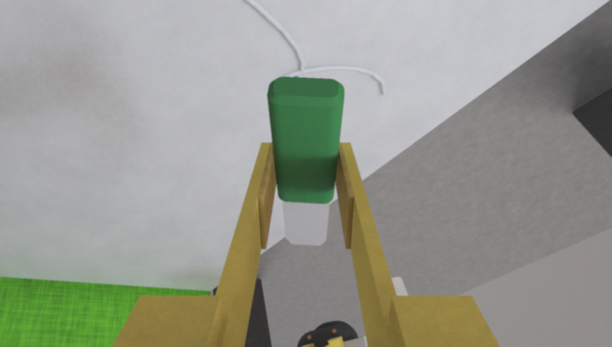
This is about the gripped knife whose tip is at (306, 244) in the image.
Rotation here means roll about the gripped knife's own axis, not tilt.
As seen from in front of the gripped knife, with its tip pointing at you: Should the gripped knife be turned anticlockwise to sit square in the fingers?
no
